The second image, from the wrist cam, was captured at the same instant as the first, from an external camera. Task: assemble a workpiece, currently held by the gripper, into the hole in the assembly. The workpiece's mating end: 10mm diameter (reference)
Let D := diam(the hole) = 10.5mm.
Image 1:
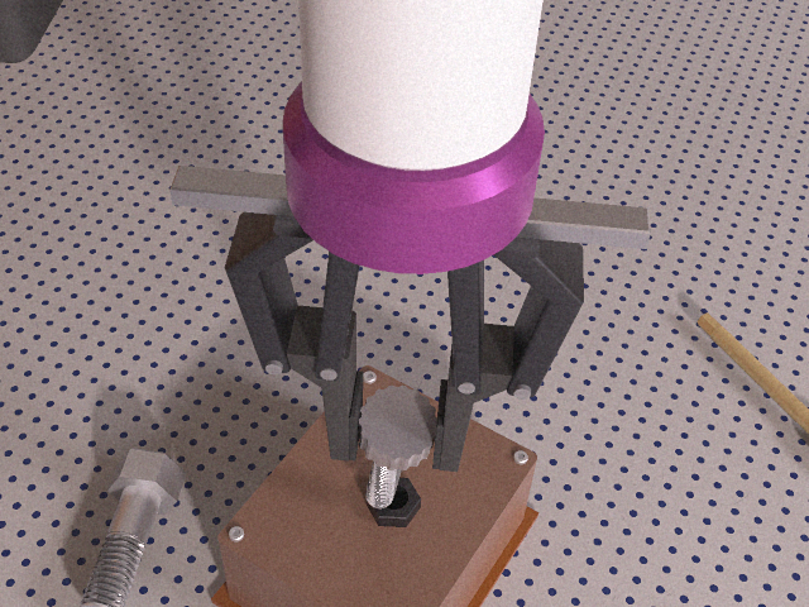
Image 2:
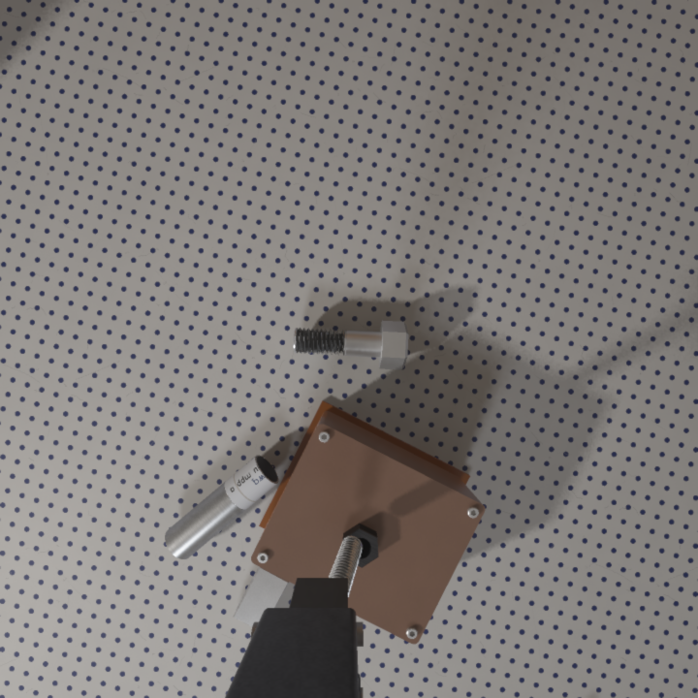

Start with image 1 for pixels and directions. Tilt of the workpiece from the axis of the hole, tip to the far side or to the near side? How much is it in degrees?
far side, 12°
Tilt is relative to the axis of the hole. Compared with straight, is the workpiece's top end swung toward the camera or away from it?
The top end is swung toward the camera.
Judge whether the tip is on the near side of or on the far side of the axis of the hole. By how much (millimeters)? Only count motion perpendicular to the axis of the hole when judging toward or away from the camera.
near side, 3.8 mm
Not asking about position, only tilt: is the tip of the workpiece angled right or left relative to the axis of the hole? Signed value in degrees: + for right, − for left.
-5
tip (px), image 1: (379, 495)
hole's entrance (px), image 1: (393, 496)
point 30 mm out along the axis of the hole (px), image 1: (396, 449)
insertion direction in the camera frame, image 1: [-0.03, 0.67, 0.74]
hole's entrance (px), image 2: (360, 548)
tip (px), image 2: (352, 545)
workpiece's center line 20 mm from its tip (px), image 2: (343, 572)
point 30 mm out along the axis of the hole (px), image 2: (362, 585)
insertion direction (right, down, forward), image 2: [0.00, 0.00, 1.00]
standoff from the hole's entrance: 6.4 mm
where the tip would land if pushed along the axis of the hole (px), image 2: (352, 538)
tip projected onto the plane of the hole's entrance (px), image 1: (379, 505)
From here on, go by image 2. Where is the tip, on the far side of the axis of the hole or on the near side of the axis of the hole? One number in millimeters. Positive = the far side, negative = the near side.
-5.0
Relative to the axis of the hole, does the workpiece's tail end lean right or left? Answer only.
left
